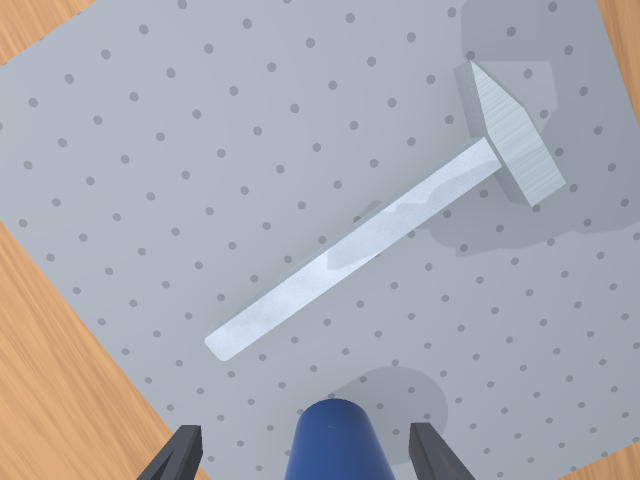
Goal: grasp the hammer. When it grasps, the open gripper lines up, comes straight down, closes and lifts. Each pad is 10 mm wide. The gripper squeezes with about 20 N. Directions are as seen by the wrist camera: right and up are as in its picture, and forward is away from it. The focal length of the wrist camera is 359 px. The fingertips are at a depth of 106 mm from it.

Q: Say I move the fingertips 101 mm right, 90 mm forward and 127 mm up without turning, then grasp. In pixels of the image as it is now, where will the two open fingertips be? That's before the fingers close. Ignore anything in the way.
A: (442, 113) and (552, 115)

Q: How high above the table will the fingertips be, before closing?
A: 8 mm

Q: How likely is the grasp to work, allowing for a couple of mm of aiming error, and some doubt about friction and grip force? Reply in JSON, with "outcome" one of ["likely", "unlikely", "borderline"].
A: {"outcome": "likely"}
